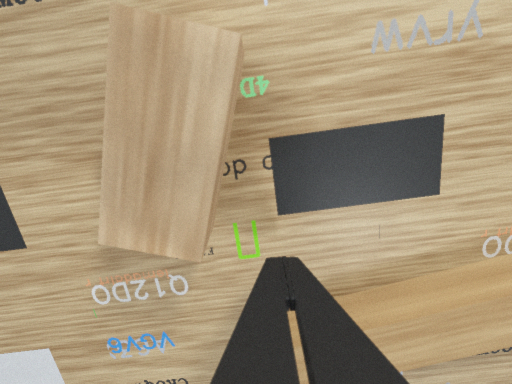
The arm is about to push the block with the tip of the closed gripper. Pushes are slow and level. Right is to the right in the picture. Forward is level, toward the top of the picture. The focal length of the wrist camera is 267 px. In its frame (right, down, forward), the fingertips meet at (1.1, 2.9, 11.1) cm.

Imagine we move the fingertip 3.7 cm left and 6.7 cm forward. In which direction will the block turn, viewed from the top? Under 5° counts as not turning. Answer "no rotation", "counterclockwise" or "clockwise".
counterclockwise

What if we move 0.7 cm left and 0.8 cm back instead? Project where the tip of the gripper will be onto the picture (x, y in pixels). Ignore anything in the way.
(264, 277)
